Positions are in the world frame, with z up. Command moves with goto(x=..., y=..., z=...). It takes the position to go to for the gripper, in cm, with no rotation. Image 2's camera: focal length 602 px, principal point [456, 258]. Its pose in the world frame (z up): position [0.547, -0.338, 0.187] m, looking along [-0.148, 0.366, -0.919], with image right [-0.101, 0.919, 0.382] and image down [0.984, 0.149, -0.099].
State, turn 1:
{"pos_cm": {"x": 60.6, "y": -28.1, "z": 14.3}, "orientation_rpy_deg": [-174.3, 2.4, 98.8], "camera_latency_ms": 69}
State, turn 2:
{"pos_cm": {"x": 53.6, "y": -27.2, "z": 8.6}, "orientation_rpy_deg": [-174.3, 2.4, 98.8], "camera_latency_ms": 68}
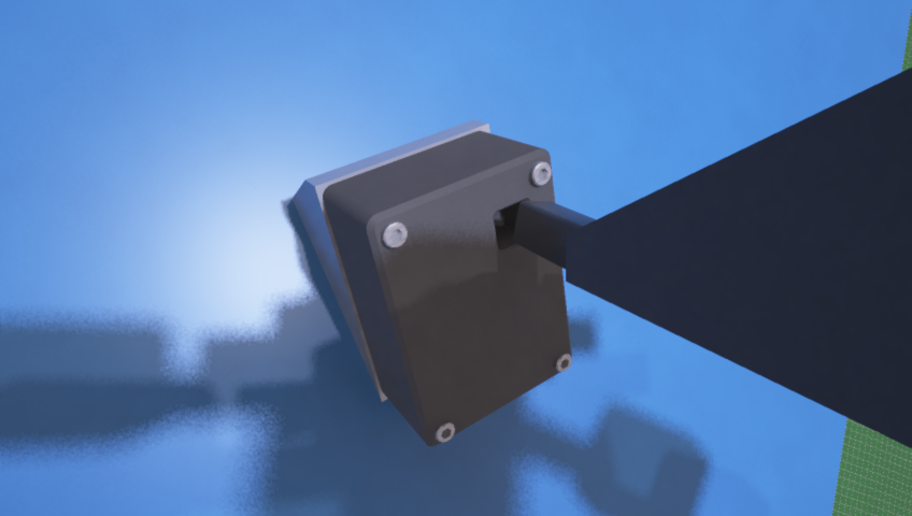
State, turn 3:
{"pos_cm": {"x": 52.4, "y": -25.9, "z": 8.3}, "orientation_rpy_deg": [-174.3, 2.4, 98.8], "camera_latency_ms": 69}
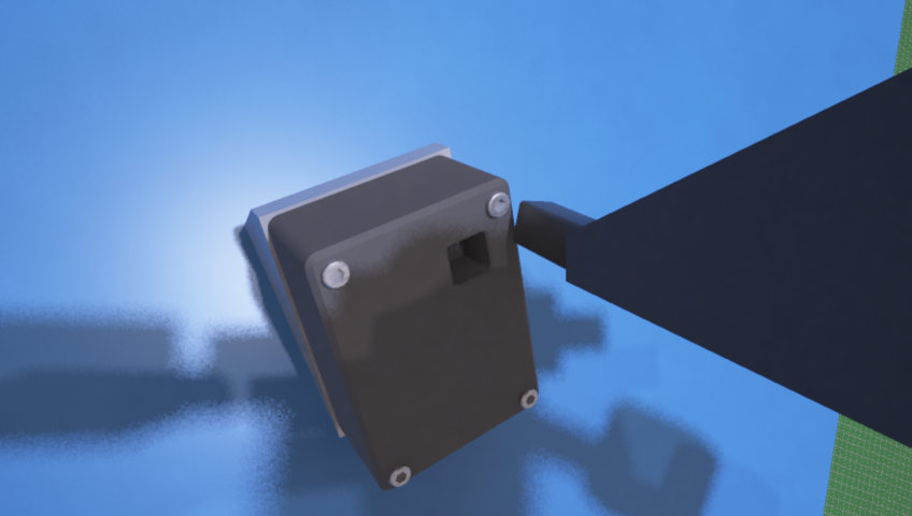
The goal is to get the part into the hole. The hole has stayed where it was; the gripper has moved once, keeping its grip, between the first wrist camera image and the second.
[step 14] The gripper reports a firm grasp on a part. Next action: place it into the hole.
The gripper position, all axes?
{"x": 52.4, "y": -25.9, "z": 8.3}

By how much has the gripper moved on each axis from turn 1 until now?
{"x": -8.2, "y": 2.2, "z": -6.0}
